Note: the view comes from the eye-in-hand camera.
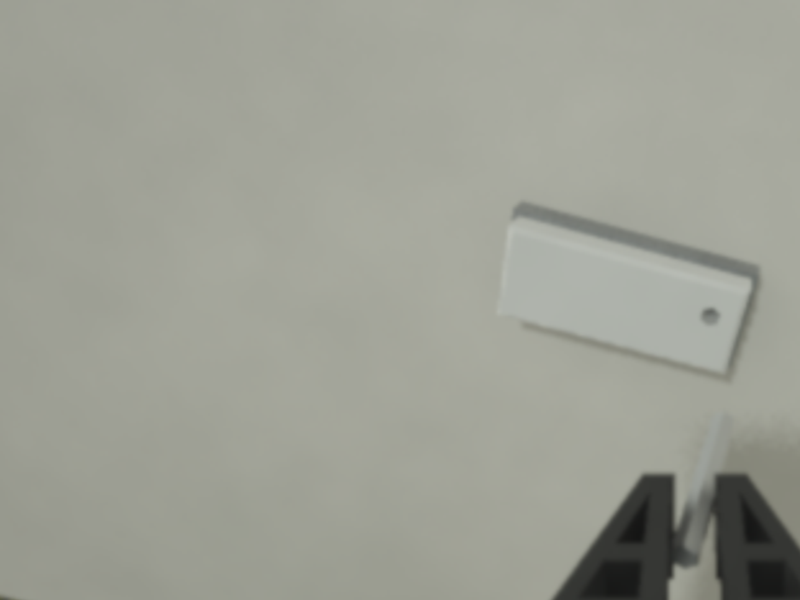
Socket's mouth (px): (710, 316)
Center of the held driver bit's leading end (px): (723, 421)
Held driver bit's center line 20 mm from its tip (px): (706, 480)
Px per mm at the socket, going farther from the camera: 3.7
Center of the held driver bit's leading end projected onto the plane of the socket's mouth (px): (732, 329)
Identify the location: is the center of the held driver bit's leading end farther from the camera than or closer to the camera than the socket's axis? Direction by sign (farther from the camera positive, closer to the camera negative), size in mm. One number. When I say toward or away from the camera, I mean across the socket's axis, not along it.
2
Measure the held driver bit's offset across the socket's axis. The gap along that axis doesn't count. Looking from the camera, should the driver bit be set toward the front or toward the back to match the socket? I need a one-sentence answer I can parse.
It should be set toward the front.
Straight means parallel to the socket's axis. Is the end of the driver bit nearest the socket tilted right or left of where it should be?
right
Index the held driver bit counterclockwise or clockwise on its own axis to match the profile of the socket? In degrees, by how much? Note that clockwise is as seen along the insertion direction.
Hard to tell from this view: somewhere between 32° clockwise and 2° counterclockwise. A closer look or another angle would help.
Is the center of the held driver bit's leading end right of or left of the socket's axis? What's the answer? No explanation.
Right
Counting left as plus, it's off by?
-6 mm
